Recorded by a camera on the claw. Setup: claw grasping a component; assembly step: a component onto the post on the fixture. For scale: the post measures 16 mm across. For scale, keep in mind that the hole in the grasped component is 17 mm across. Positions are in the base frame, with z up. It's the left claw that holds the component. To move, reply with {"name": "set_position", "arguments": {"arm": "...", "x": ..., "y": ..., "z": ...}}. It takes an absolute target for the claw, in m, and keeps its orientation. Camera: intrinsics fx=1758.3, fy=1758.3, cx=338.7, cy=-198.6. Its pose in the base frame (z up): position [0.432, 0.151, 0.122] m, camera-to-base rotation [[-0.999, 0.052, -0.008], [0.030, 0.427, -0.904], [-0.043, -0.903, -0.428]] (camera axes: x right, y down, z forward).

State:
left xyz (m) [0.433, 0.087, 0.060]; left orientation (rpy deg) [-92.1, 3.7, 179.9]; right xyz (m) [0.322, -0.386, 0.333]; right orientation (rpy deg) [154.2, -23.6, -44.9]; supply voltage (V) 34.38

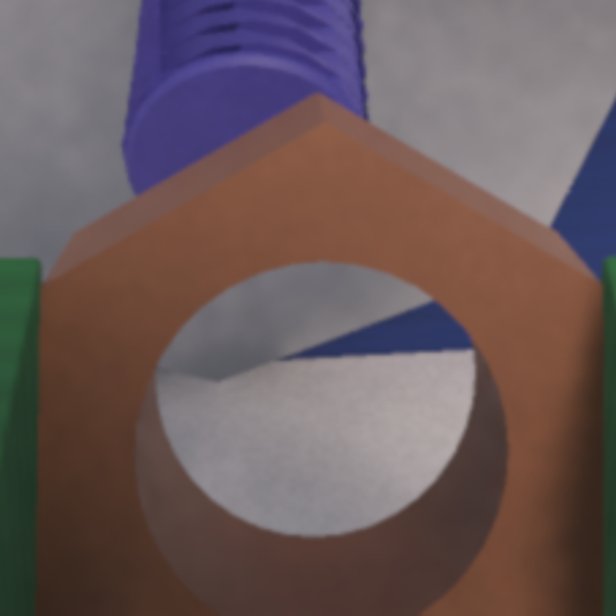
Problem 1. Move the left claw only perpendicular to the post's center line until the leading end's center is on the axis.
{"name": "set_position", "arguments": {"arm": "left", "x": 0.437, "y": 0.087, "z": 0.060}}

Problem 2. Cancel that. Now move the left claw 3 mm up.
{"name": "set_position", "arguments": {"arm": "left", "x": 0.433, "y": 0.087, "z": 0.063}}
